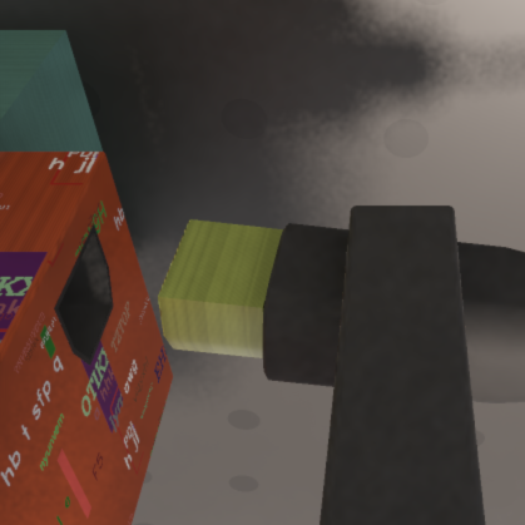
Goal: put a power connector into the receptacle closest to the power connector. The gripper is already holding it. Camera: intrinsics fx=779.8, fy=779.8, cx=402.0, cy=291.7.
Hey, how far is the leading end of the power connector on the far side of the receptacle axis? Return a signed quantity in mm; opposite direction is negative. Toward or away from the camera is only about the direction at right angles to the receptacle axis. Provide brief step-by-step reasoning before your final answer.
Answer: Tip at [178, 289], receptacle at [89, 300]
Gap along the axis ≈ 17.0 mm
Pushed straight in, it lands at [68, 289]
Its miss has a component of 20.2 px closer to the camera
Scale that way ≈ 2.58 px/mm
Offset = 20.2 / 2.58 = 7.8 mm
Final answer: -7.8
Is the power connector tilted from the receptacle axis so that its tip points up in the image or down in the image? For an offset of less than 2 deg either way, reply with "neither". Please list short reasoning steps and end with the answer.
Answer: Tip at [178, 289]
50 mm back along its center line: [496, 323]
If it were straight, that would be at [499, 289]
The difference has a component of 34.4 px down in the image
At about 6.39 px/mm, that's 34.4 / 6.39 = 5.4 mm
Its back end leans asin(5.4 / 50) = 6° that way, so its tip points up in the image
Final answer: up
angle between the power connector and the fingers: 87 deg
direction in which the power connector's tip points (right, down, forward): [-0.99, -0.11, -0.03]
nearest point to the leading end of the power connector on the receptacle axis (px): [191, 300]
